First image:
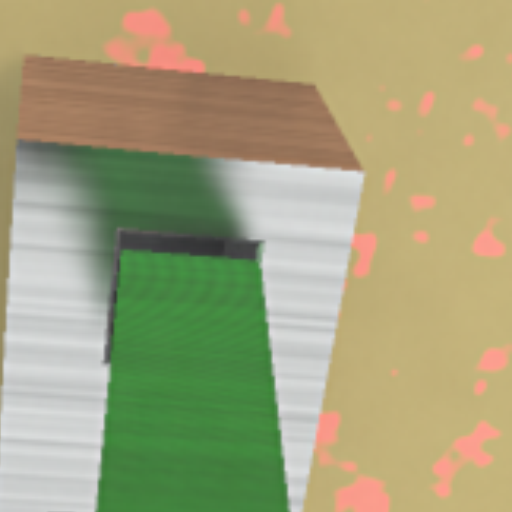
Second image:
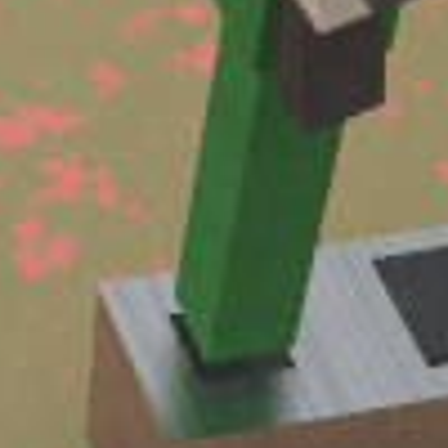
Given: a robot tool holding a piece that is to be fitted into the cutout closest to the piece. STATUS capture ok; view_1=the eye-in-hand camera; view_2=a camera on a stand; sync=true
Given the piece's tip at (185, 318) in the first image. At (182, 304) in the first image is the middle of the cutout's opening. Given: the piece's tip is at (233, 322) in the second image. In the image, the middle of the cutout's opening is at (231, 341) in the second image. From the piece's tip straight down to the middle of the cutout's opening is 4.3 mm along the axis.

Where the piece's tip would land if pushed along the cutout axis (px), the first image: (182, 303)
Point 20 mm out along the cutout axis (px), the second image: (242, 254)
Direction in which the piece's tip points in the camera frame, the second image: [-0.02, 0.69, 0.72]
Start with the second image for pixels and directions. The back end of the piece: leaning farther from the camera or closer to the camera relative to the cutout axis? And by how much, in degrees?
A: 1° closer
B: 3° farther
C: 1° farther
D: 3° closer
D
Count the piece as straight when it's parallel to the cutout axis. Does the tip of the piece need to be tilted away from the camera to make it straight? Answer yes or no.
no
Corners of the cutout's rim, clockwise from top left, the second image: (170, 316), (261, 301), (293, 366), (201, 382)
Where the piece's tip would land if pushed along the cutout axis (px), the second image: (231, 341)
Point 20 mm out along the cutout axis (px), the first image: (196, 378)
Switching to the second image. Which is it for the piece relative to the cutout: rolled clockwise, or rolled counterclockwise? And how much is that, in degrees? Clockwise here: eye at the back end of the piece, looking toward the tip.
Counterclockwise, 2°
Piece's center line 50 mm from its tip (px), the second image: (276, 107)
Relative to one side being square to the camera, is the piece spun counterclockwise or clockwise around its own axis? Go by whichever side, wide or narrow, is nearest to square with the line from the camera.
Counterclockwise
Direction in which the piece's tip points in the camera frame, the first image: [0.00, -0.53, 0.85]
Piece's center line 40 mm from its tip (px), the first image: (185, 498)
